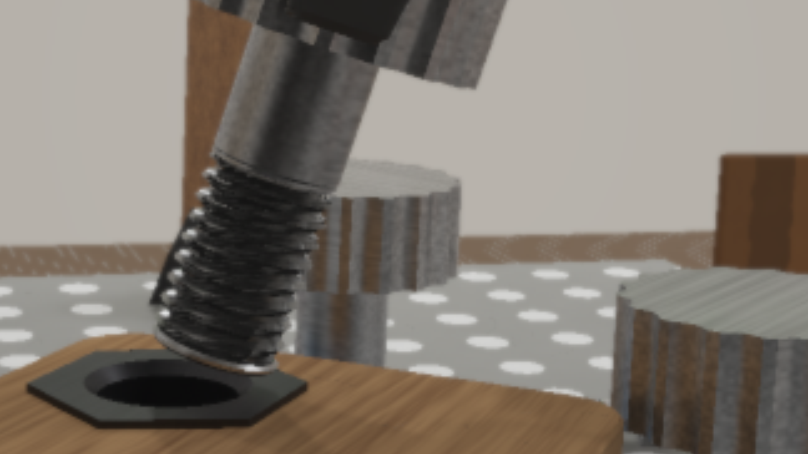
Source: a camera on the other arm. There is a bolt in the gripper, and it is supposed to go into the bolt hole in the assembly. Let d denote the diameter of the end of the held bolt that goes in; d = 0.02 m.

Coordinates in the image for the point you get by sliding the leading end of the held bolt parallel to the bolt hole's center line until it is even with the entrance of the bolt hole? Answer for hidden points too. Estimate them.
[211, 389]

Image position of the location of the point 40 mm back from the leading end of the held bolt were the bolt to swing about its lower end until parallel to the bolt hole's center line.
[221, 83]

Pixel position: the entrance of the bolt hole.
[168, 382]

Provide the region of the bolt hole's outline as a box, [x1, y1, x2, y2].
[97, 362, 239, 403]

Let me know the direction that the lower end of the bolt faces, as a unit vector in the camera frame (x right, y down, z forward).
[-0.33, 0.94, 0.08]

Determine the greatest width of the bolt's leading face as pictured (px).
122 px

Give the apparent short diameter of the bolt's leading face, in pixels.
31 px

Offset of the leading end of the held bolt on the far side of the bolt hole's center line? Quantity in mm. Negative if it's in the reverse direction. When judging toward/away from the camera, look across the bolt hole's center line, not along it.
-3.3

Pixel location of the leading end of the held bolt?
[212, 351]

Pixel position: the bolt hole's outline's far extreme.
[170, 362]
